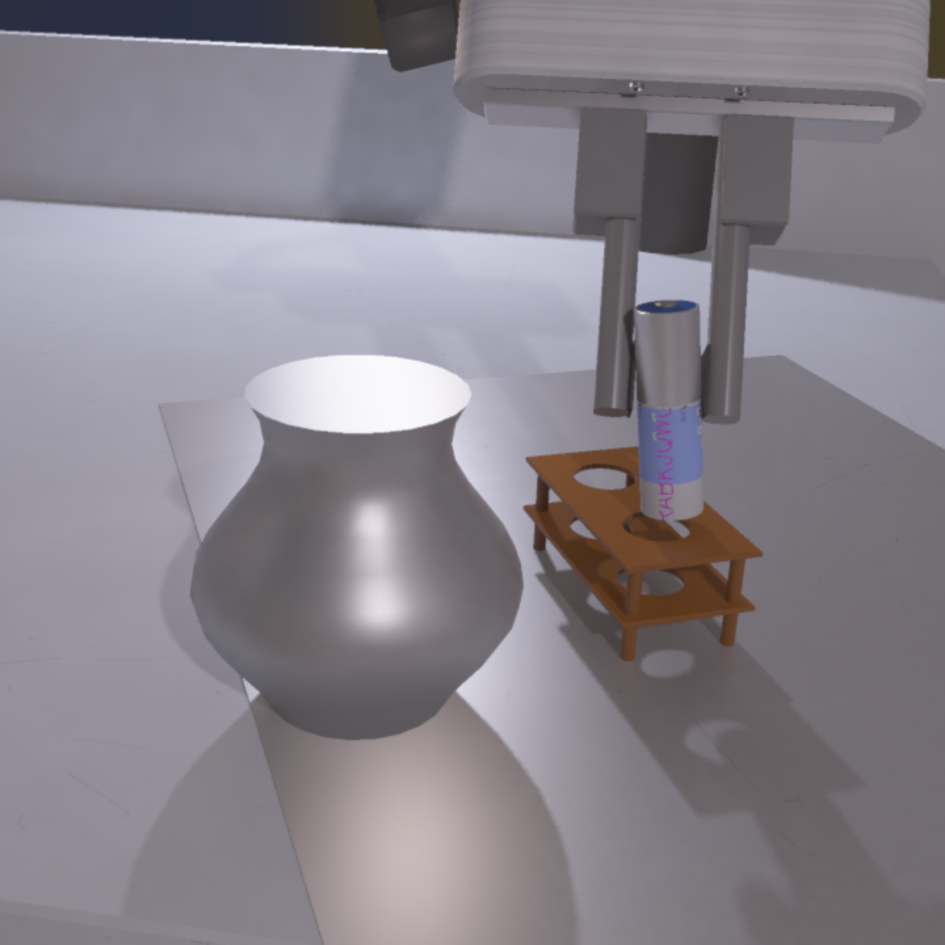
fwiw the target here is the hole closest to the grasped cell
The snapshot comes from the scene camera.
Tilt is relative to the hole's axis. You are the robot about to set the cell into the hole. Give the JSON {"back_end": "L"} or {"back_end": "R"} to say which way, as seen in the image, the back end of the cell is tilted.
{"back_end": "L"}

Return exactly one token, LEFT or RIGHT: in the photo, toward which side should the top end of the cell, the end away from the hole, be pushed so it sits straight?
RIGHT

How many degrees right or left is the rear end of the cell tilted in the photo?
7° left.

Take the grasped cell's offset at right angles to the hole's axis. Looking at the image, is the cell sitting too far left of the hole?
No

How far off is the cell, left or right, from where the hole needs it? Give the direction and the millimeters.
5 mm right

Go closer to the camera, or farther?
Closer.

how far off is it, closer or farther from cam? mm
farther, 6 mm

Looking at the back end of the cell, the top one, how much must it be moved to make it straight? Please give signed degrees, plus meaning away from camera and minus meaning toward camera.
-3°

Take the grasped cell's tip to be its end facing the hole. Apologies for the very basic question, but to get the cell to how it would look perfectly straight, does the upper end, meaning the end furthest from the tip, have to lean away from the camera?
No

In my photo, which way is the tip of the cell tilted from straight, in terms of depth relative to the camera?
Toward the camera
